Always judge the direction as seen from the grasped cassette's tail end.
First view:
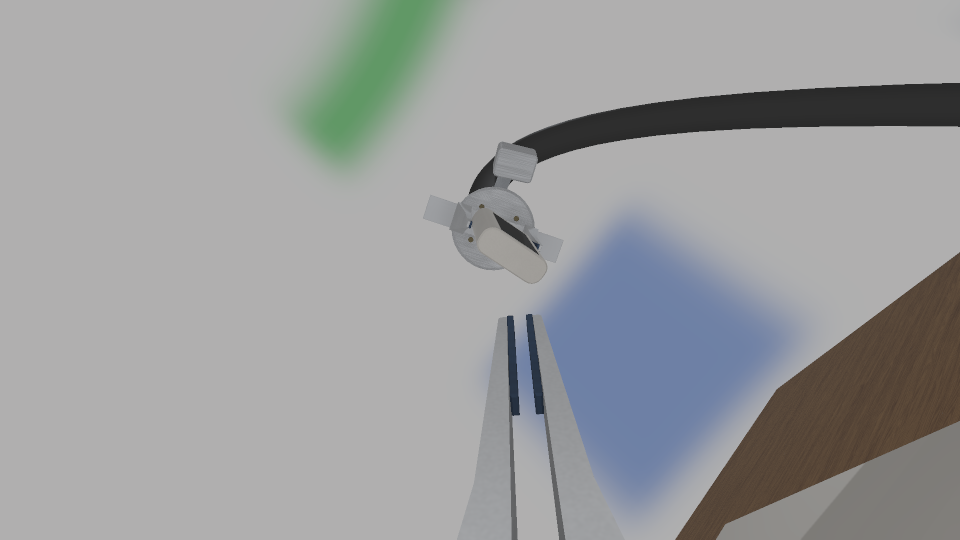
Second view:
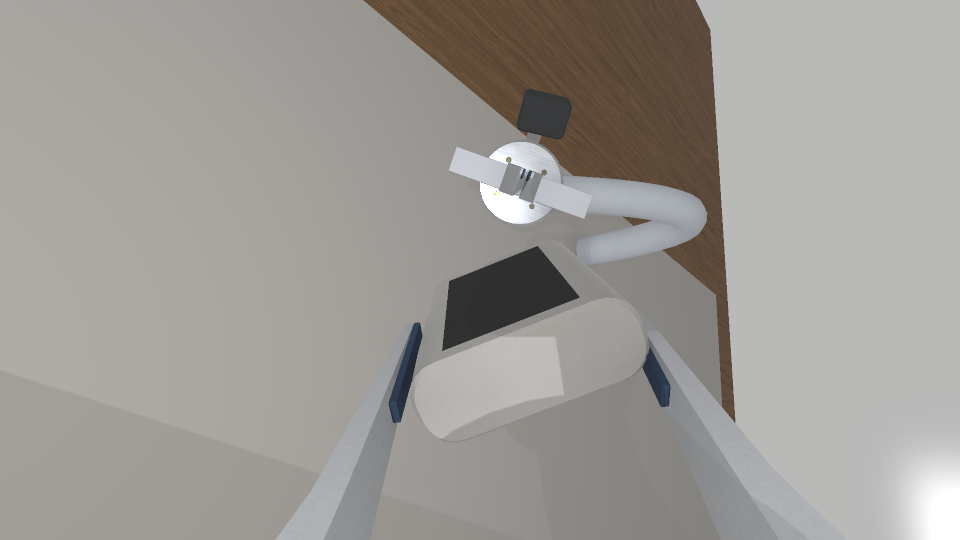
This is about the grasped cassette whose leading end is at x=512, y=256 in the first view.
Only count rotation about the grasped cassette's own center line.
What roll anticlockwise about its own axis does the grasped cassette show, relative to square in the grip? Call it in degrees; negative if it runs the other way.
16
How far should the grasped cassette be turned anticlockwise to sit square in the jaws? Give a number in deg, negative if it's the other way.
-16
